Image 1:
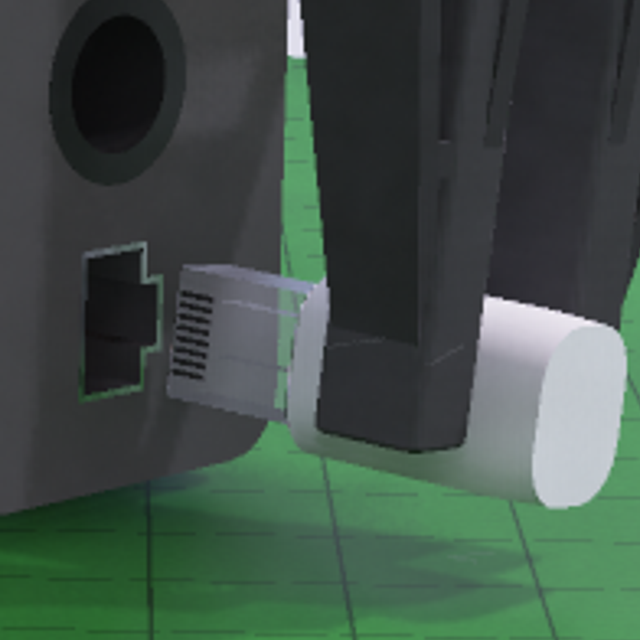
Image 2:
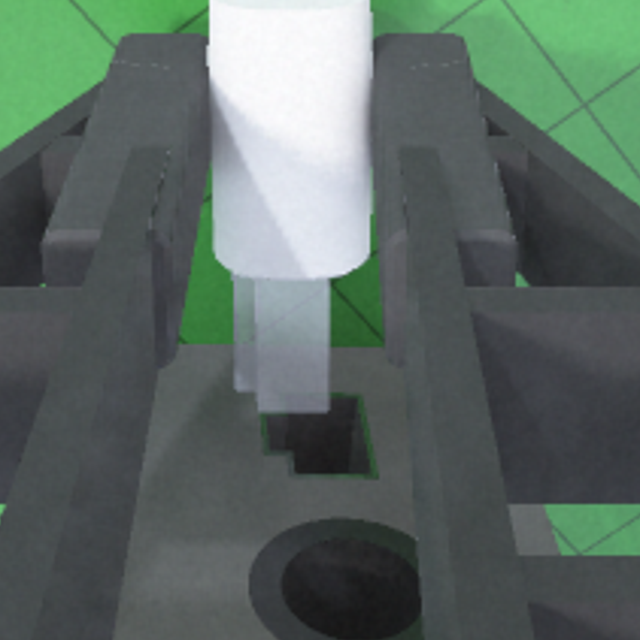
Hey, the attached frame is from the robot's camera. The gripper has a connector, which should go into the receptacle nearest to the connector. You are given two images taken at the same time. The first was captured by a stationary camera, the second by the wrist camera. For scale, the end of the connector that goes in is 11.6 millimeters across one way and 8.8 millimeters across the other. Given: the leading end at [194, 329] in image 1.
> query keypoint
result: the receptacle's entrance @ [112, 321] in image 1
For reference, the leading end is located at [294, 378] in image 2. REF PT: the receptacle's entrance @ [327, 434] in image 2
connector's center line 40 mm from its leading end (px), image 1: [576, 415]
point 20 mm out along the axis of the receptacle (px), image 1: [284, 357]
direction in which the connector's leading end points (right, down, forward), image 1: [-0.83, -0.18, 0.53]
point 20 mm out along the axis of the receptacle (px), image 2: [346, 258]
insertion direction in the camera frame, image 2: [-0.09, 0.92, 0.38]
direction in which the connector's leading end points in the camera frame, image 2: [0.00, 0.94, 0.35]
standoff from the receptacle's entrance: 6 mm
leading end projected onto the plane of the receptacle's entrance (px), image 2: [288, 432]
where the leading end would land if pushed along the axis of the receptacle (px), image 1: [141, 318]
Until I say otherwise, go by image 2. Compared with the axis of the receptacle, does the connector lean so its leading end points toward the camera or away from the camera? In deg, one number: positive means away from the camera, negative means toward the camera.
-2
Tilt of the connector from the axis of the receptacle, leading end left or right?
right
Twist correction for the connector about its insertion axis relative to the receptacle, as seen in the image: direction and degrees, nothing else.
counterclockwise 6°
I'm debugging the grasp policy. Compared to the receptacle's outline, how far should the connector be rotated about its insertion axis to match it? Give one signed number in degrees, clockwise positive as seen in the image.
-6°
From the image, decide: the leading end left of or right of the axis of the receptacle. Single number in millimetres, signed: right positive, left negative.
-4
